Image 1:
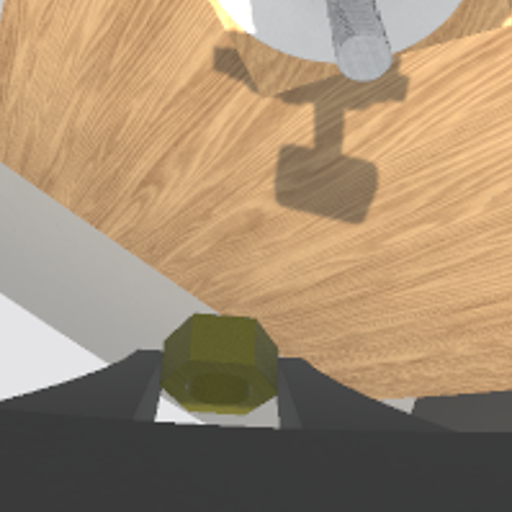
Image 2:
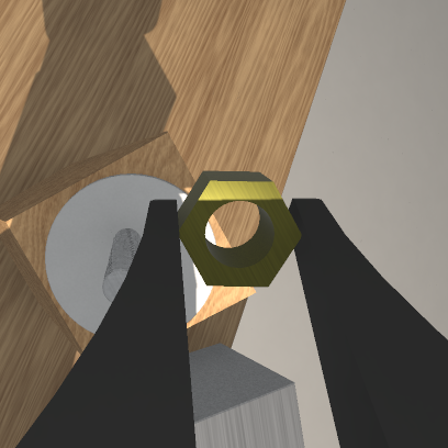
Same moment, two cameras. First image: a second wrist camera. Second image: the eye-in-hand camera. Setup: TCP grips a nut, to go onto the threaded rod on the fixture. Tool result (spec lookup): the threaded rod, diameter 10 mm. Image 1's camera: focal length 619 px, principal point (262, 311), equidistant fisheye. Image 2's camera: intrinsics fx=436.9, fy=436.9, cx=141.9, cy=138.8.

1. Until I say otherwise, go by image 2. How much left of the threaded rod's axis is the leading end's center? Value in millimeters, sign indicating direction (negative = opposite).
-23.3

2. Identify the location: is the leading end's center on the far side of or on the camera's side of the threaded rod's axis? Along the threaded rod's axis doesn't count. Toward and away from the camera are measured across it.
Camera's side

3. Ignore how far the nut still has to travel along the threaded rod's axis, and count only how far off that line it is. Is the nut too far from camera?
No

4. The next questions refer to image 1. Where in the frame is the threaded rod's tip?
(364, 59)

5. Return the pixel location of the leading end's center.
(221, 343)

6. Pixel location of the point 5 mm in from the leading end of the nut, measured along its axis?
(220, 370)

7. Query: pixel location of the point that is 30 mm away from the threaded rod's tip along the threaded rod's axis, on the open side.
(389, 172)

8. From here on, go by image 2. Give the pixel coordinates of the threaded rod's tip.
(120, 288)

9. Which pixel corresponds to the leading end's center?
(228, 218)

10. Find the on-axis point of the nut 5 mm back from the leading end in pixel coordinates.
(234, 227)

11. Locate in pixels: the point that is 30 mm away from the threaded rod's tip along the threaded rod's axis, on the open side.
(110, 355)

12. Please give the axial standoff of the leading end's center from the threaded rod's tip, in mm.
39.4

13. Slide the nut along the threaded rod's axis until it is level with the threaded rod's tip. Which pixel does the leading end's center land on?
(200, 175)

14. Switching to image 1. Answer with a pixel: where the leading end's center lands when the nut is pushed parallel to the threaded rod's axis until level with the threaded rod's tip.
(231, 177)

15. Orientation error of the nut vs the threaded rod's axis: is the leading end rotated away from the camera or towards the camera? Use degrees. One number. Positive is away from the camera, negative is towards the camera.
1

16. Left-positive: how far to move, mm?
-25.5 mm

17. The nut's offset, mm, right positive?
-25.5 mm
